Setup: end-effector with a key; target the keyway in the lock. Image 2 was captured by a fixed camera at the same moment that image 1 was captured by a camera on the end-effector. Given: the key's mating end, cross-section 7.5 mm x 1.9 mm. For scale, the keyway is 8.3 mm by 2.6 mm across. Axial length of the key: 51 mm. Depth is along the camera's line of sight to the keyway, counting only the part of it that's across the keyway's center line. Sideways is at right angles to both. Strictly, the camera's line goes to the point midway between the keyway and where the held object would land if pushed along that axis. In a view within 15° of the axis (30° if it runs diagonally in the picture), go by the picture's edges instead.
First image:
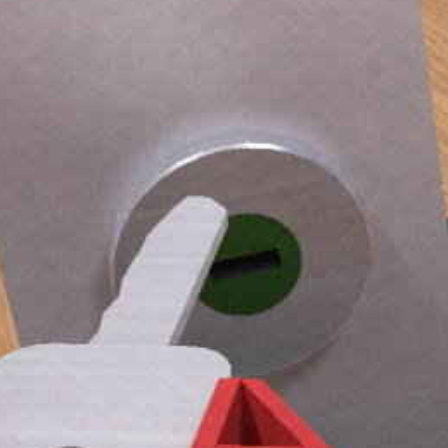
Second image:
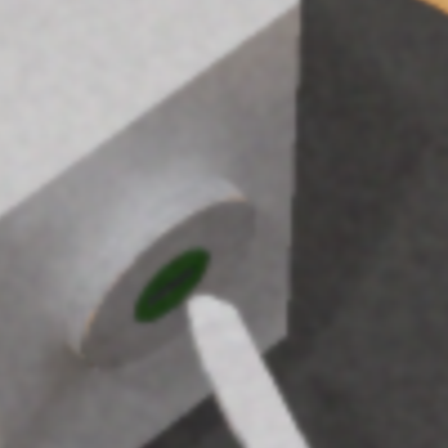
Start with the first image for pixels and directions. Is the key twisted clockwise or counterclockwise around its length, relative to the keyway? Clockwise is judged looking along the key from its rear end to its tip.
Clockwise

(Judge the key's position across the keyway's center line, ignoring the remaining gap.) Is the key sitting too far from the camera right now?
No

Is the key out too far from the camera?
No

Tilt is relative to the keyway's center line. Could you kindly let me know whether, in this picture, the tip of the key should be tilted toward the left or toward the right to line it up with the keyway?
The tip should be tilted toward the left.

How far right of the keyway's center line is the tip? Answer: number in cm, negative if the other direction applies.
-0.37
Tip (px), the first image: (198, 204)
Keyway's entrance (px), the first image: (245, 265)
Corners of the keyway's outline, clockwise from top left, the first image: (208, 262), (278, 247), (281, 267), (212, 282)
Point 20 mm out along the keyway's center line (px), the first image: (264, 349)
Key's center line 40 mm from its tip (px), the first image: (91, 425)
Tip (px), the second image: (196, 301)
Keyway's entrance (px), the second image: (171, 285)
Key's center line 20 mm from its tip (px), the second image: (262, 430)
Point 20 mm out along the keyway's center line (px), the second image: (271, 386)
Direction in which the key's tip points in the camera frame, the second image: [-0.39, -0.75, 0.53]
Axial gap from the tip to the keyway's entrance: 0.97 cm
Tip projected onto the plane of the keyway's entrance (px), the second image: (147, 251)
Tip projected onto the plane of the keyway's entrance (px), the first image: (192, 169)
